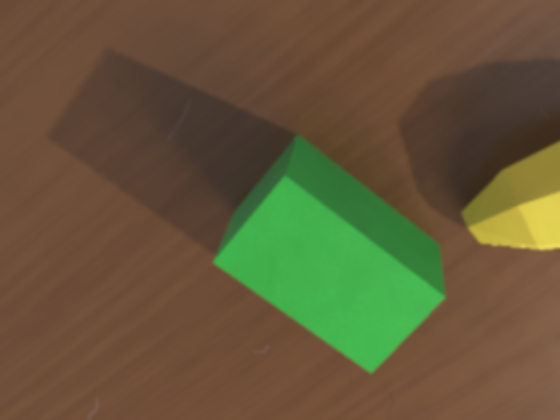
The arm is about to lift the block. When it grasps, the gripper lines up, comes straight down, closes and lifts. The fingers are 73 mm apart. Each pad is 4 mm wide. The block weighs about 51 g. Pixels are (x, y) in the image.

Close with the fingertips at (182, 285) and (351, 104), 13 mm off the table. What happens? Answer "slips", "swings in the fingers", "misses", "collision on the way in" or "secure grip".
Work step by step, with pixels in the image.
Way in: clear.
The fingers overlap it by 21 mm from their tips.
Width at the pads: 31 mm
Once gripped, the pads press on it head-on.
Weight: about 51 g
Center of mass: (334, 252), 26 mm horizontally from the middle of where it's gripped
The pads can hold that.
Answer: secure grip
